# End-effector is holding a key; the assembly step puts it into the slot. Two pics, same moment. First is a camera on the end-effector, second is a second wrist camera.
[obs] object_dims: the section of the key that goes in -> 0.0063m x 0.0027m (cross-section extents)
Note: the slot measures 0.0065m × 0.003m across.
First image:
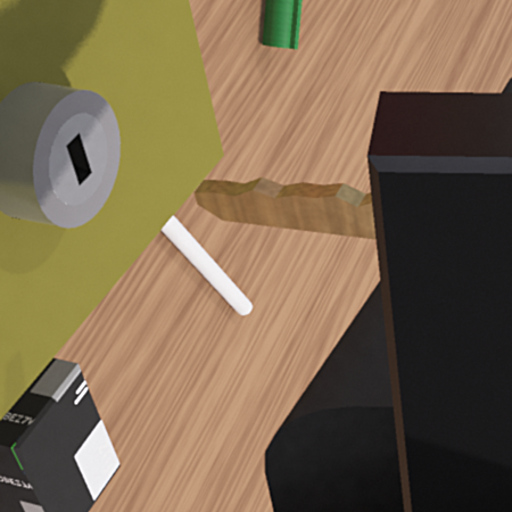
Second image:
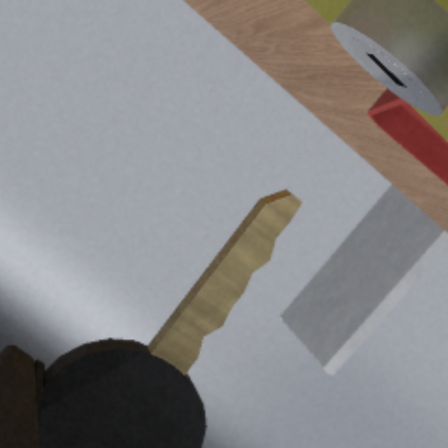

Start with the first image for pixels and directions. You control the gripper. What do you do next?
Tilt the key's rear end 3° toward the bottom of the picture, pivoting on its tip. Move the key 1 mm toward the top of the picture and 2 mm to the far side. Then push it straight in.
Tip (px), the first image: x=200, y=192
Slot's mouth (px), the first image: x=79, y=159
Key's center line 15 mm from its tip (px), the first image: x=309, y=205
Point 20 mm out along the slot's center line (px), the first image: x=215, y=184
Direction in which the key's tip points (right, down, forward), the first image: [-0.97, -0.12, 0.22]
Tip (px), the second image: x=294, y=195
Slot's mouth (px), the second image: x=385, y=69
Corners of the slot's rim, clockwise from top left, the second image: x=364, y=52, x=374, y=54, x=407, y=87, x=397, y=84
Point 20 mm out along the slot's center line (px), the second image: x=283, y=196
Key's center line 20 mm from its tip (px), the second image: x=201, y=314
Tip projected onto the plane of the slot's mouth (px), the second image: x=394, y=72
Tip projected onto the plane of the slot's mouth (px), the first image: x=68, y=168
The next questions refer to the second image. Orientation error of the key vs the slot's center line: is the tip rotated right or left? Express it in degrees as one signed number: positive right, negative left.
-1
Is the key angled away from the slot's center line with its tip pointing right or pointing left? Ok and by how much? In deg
Left, 1°
